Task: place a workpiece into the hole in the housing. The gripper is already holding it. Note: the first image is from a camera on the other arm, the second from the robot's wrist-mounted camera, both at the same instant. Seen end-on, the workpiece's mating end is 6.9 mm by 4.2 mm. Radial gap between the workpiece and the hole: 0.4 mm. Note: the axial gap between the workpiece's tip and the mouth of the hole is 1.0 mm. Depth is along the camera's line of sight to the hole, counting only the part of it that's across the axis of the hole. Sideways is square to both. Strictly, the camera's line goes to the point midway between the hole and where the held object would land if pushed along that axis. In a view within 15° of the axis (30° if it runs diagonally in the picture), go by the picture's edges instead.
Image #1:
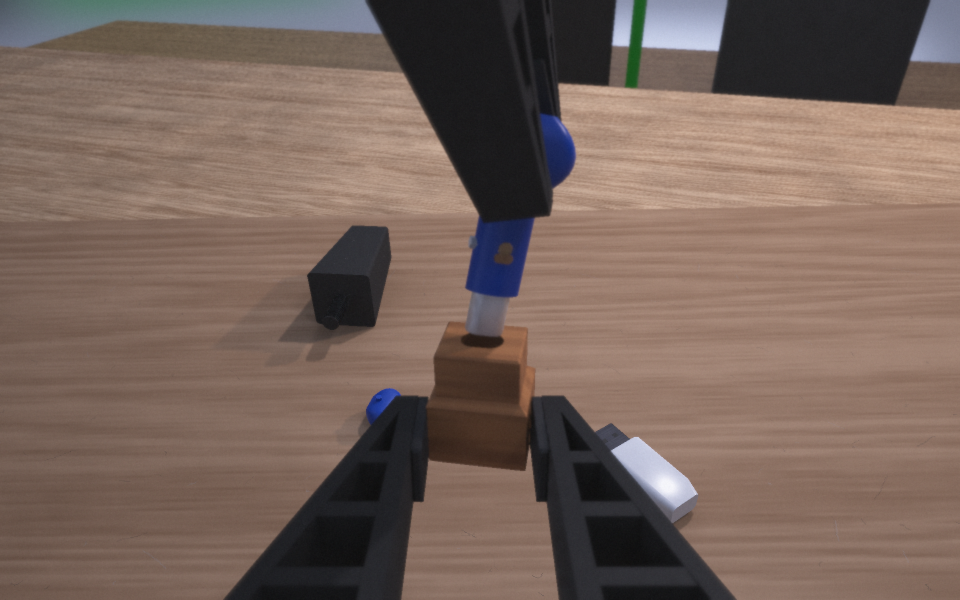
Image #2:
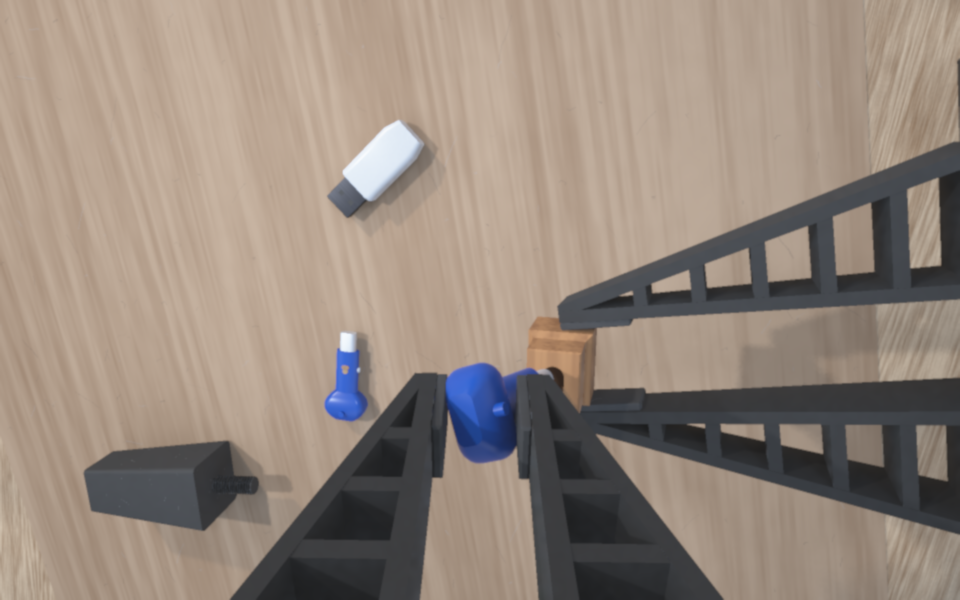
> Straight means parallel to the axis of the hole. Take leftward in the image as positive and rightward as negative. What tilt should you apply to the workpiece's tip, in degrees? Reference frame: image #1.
-12°
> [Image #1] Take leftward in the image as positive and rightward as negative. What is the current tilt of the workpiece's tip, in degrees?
12°
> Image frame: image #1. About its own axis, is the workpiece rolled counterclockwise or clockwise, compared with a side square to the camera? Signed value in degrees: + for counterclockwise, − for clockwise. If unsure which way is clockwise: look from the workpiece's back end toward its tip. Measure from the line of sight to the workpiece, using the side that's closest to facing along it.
17
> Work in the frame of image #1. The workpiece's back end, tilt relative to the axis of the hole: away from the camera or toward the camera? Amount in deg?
11° away
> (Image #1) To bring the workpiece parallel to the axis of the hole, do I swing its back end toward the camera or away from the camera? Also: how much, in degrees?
11° toward
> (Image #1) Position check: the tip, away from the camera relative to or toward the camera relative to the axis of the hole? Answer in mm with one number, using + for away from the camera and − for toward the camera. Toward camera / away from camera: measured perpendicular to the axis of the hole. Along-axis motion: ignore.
1.3
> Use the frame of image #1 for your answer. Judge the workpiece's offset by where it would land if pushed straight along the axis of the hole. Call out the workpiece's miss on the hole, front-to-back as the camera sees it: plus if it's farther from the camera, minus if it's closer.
+1.3 mm
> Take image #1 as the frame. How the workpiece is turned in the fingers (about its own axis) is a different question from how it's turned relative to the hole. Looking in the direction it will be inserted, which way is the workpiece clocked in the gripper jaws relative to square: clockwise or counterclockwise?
Counterclockwise
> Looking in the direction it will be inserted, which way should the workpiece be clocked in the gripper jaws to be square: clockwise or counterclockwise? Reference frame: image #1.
Clockwise
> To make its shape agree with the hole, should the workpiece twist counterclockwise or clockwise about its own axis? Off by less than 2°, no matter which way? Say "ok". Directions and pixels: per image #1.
clockwise
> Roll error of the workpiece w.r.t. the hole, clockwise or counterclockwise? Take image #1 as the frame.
counterclockwise
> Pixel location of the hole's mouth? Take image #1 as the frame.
(482, 340)
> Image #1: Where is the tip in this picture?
(483, 331)
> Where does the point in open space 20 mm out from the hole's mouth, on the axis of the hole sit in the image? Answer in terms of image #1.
(480, 236)
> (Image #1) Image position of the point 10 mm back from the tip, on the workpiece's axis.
(494, 279)
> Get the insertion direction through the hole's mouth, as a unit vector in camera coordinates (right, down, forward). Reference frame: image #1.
[0.01, 0.88, 0.47]
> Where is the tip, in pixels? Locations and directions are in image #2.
(546, 383)
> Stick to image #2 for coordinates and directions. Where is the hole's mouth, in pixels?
(552, 382)
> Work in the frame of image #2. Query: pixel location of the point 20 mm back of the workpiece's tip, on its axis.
(509, 400)
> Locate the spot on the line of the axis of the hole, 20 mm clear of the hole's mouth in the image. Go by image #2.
(537, 418)
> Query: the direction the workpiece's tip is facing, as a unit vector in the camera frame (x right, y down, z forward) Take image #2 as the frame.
[0.46, -0.05, 0.89]
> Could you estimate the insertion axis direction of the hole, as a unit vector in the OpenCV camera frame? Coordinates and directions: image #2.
[0.26, -0.24, 0.94]
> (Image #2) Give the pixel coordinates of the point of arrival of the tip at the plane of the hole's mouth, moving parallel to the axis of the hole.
(547, 382)
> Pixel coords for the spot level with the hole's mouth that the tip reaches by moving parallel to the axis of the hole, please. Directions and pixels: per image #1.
(483, 336)
